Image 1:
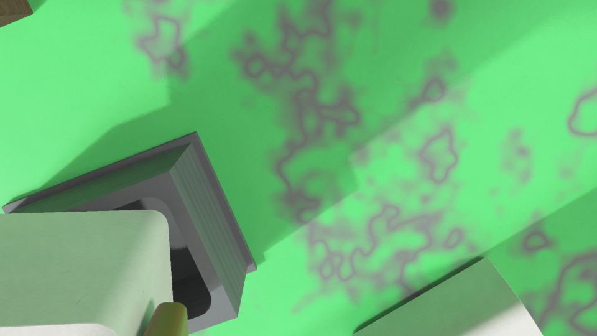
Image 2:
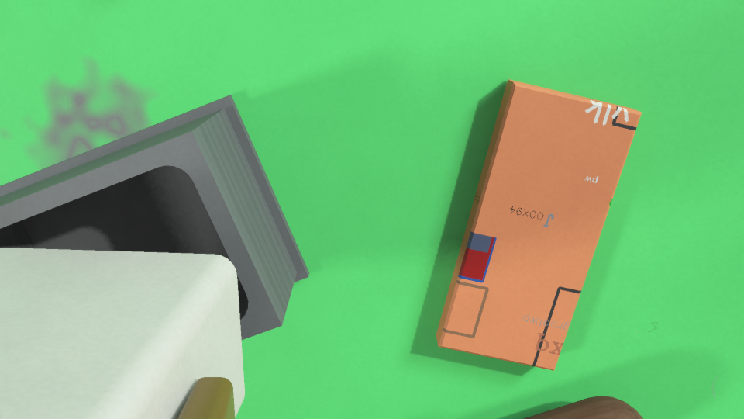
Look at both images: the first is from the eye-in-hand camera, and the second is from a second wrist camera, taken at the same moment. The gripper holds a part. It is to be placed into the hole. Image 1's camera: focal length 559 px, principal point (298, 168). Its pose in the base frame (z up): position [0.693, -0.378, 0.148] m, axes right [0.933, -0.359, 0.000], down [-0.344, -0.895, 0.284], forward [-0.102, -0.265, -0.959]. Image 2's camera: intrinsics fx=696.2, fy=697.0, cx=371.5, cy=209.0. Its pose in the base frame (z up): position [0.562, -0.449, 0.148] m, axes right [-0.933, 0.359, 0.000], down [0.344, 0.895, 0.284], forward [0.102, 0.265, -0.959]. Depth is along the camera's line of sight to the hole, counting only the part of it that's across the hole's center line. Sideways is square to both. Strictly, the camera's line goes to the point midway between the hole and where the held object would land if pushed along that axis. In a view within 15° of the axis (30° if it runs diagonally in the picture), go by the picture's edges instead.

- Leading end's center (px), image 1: (66, 276)
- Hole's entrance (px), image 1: (98, 285)
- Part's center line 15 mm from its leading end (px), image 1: (42, 310)
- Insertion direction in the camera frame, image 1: [0.00, -0.28, 0.96]
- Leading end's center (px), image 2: (114, 330)
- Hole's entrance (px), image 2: (102, 283)
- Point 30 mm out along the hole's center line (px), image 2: (24, 365)
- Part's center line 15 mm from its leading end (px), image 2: (72, 375)
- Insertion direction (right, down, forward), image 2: [0.00, -0.28, 0.96]
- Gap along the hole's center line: 6.9 mm
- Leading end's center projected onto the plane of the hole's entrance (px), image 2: (127, 313)
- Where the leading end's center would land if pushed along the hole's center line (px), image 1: (78, 262)
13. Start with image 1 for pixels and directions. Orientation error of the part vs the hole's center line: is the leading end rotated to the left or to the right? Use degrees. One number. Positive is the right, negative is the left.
-3
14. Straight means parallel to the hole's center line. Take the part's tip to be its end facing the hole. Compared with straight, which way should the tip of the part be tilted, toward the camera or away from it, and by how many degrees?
Toward the camera, 4°
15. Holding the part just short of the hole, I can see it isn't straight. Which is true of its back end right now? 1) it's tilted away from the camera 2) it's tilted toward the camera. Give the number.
2
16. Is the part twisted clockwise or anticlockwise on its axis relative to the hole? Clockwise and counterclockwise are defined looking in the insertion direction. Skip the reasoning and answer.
Clockwise
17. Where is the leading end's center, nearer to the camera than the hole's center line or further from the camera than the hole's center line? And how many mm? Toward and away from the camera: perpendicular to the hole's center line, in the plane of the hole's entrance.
2.1 mm nearer
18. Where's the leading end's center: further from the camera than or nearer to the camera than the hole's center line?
Nearer
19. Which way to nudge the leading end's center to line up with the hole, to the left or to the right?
Right
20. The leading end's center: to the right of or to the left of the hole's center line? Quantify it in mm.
6.9 mm left
